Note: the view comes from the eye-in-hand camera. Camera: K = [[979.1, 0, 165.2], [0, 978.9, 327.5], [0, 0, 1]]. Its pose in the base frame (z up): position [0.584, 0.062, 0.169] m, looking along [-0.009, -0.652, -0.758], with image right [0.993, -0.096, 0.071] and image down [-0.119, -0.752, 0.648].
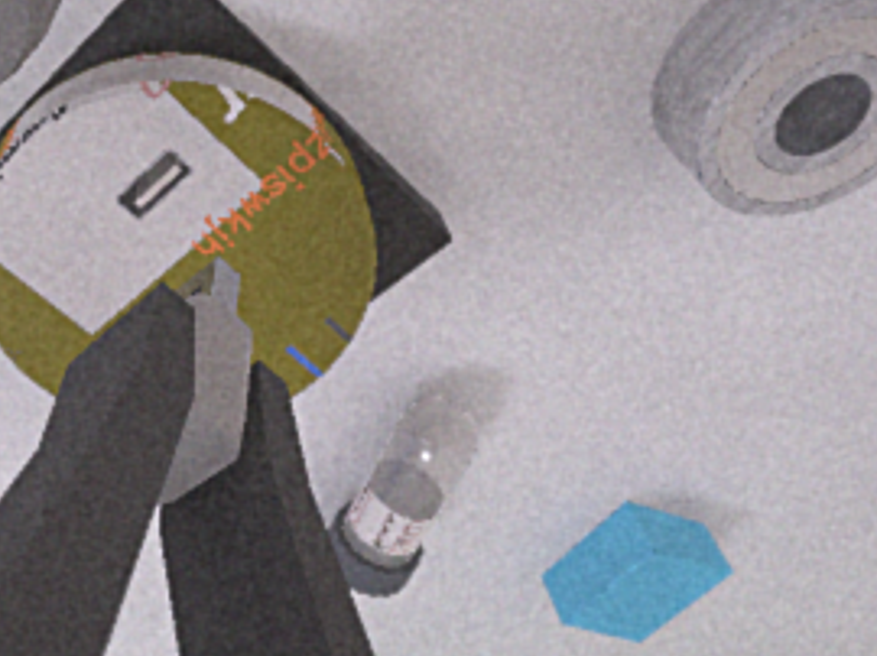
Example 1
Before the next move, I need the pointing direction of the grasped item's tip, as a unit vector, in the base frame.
[0.19, -0.09, -0.98]
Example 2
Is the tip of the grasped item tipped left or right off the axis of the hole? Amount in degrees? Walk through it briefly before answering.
Tip at [199, 289]
10 mm back along its center line: [191, 332]
If it were straight, that would be at [199, 330]
The difference has a component of 7.1 px left
At about 7.63 px/mm, that's 7.1 / 7.63 = 0.9 mm
Its rear end leans asin(0.9 / 10) = 5° that way, so its tip points right
So: right, 5 degrees
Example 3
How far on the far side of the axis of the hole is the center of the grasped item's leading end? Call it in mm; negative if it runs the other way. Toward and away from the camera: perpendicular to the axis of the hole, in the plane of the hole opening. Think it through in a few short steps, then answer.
Tip at [199, 289], hole at [153, 185]
Gap along the axis ≈ 30.1 mm
Pushed straight in, it lands at [199, 190]
Its miss has a component of 3.5 px farther from the camera
Scale that way ≈ 5.48 px/mm
Offset = 3.5 / 5.48 = 0.6 mm
So: 0.6
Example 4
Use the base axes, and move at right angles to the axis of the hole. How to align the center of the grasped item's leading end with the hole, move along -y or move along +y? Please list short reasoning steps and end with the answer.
Move right ≈ -7.5 mm, along [0.99, -0.13, 0.10]
Move farther from the camera ≈ -0.6 mm, along [-0.14, -0.99, 0.09]
y: -7.5 × -0.13 + -0.6 × -0.99 = 1.6 mm
So: +y
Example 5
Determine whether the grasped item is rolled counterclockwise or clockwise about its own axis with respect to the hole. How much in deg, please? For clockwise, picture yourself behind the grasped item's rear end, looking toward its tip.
counterclockwise, 1 degree
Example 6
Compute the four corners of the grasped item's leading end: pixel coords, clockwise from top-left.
[158, 303], [218, 254], [241, 275], [181, 322]
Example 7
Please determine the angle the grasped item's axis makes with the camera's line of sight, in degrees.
35 degrees
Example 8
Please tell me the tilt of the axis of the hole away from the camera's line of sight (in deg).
27 degrees
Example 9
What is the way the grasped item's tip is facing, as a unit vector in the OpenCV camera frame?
[0.12, -0.59, 0.80]
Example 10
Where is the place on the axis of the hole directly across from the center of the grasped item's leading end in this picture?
[145, 283]
